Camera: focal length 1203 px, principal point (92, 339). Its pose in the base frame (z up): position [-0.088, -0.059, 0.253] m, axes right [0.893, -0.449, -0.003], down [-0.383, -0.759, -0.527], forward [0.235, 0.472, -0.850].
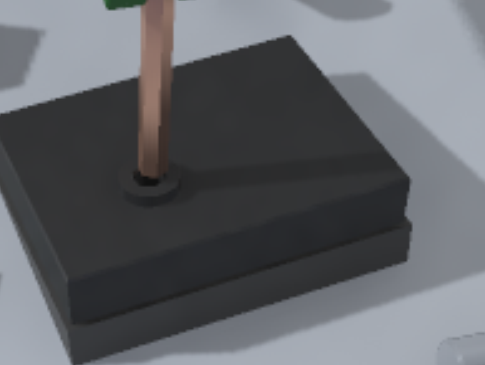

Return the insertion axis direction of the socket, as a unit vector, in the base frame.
[-0.02, -0.17, -0.98]
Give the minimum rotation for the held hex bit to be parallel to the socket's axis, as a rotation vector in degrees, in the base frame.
[1, -4, 1]
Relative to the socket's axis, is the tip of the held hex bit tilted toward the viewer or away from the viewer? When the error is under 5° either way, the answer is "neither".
neither
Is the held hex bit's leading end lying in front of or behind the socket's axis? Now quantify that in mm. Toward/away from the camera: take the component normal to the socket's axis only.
0.2 mm behind
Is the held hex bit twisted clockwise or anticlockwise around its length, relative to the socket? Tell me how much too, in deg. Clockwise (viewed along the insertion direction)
Hard to tell from this view: somewhere between 26° clockwise and 4° anticlockwise. I'd look again from closer, or from another side.
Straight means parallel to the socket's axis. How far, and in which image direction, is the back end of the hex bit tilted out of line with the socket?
3° to the right
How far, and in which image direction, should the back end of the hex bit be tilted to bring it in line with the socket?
3° to the left
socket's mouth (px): (149, 175)
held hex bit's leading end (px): (152, 170)
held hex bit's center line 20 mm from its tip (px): (155, 100)
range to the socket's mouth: 29.5 cm
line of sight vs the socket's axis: 49°
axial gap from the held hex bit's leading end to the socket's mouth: 1.4 mm
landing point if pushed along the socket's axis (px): (153, 174)
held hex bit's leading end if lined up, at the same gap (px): (149, 170)
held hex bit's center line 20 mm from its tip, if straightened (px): (150, 103)
